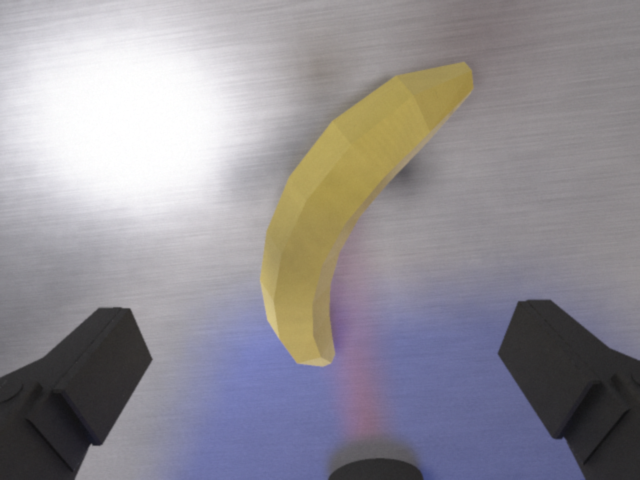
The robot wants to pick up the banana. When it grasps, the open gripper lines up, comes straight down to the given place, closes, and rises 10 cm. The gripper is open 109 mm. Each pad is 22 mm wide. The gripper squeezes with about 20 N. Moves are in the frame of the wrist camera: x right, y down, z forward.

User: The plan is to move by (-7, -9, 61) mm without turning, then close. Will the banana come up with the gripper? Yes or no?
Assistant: Yes

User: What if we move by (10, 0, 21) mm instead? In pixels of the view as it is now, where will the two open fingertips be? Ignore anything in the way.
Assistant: (202, 316) and (496, 311)

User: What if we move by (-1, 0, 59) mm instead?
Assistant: (212, 296) and (429, 292)

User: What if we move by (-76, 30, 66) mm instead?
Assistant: (74, 350) and (280, 346)

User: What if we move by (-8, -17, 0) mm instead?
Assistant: (116, 276) and (478, 269)
